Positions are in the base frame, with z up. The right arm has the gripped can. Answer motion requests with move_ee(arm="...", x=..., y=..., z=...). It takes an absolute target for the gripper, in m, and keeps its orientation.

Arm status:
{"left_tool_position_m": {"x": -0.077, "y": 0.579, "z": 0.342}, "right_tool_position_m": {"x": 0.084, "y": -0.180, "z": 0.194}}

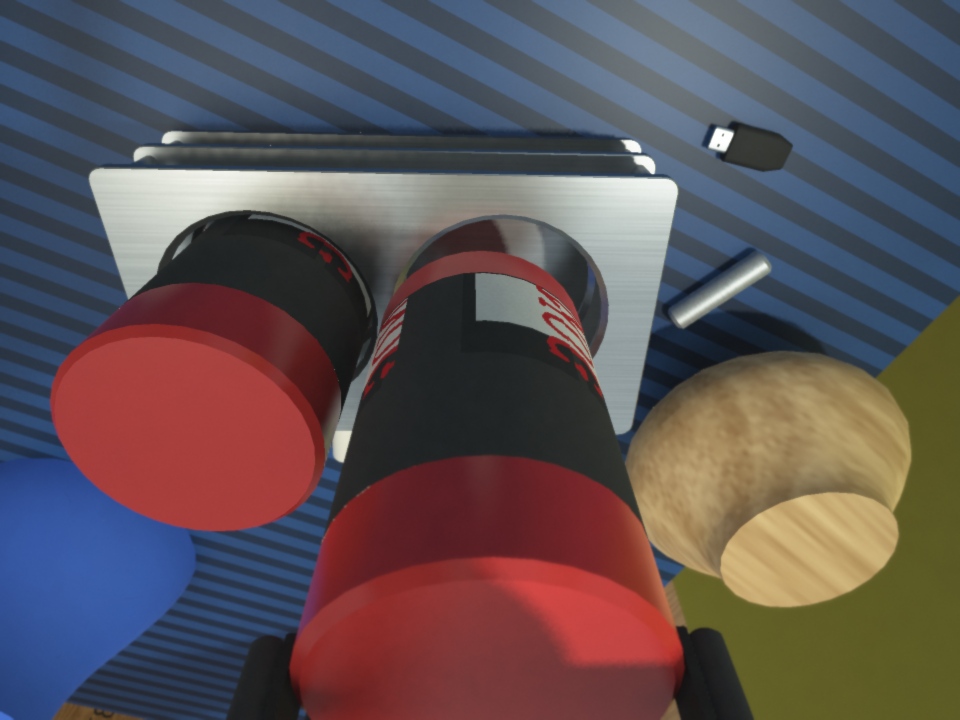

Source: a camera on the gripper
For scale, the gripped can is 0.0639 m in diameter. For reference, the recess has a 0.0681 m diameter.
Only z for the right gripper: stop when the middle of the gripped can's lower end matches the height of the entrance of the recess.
move_ee(arm="right", x=0.084, y=-0.180, z=0.184)
